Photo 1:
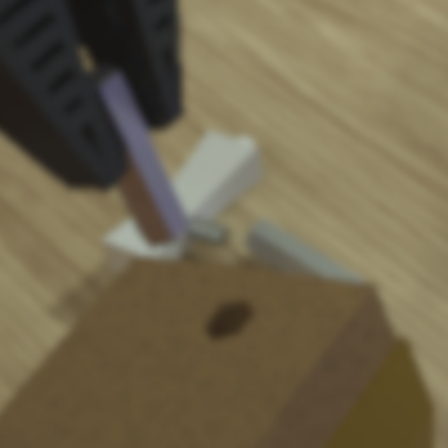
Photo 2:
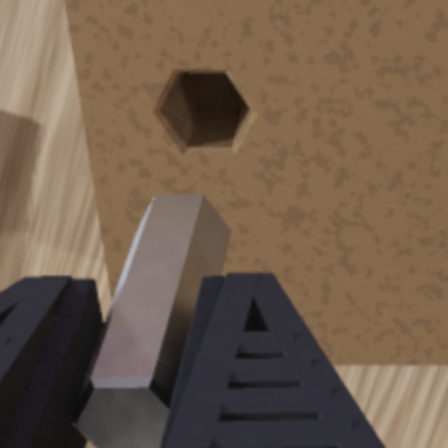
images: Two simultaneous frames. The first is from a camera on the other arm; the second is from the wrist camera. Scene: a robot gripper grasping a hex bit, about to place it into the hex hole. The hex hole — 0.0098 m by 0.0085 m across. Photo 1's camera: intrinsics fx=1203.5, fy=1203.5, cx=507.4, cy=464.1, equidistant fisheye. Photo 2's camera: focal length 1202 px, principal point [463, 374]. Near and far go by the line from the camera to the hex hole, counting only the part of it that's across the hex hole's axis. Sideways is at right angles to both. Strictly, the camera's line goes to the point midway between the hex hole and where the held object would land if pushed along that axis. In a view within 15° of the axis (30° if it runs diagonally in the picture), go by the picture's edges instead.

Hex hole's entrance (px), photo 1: [226, 319]
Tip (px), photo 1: [166, 233]
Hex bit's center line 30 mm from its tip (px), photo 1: [91, 79]
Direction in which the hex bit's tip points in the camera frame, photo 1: [0.22, 0.66, 0.72]
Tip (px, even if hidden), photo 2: [185, 228]
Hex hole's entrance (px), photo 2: [205, 112]
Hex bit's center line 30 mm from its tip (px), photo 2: [129, 421]
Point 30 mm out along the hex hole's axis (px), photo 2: [160, 254]
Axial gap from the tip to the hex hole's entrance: 18.4 mm
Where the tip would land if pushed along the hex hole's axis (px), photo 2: [209, 145]
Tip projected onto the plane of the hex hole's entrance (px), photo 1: [209, 317]

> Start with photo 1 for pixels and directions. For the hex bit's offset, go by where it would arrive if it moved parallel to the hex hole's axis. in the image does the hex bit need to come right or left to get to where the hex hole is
right

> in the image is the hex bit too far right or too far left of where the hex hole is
too far left

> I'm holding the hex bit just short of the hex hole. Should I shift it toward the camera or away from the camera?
I should shift it toward the camera.

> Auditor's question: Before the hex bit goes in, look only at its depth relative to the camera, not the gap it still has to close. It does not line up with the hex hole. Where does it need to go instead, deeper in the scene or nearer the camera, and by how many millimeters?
Nearer the camera, 2.9 mm

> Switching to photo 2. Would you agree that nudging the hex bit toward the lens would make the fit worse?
No

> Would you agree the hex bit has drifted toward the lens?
No
